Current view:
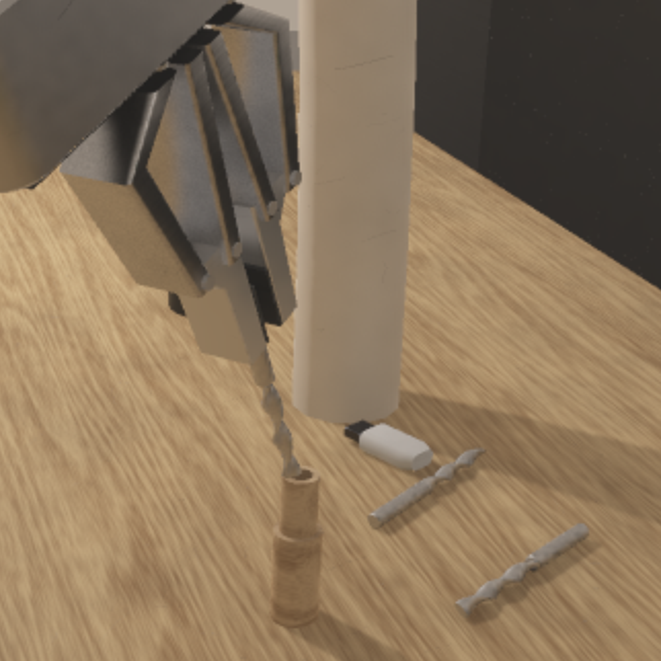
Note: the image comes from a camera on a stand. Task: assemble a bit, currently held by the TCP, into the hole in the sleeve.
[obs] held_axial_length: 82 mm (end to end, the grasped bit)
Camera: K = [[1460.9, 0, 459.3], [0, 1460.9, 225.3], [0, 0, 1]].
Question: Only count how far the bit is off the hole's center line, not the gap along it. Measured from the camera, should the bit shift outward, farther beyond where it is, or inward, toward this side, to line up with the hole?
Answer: Outward

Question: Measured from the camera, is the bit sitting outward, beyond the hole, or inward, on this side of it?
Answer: Inward

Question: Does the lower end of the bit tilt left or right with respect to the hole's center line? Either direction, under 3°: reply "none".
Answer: right

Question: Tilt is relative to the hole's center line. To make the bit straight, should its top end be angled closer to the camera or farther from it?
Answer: It should be angled farther from the camera.

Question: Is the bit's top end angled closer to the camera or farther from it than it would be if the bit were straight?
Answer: It's angled closer to the camera.

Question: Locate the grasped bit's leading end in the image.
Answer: (292, 474)

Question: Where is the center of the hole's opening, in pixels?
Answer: (300, 474)

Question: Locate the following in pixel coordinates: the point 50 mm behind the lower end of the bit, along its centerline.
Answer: (262, 369)

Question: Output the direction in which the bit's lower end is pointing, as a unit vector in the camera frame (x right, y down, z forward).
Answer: [0.12, 0.78, 0.62]

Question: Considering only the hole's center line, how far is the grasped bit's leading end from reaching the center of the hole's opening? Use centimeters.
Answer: 0.4 cm

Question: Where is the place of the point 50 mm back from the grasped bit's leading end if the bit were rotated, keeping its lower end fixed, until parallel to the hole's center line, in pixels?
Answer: (298, 338)

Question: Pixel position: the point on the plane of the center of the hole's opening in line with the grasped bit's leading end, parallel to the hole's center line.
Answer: (291, 483)
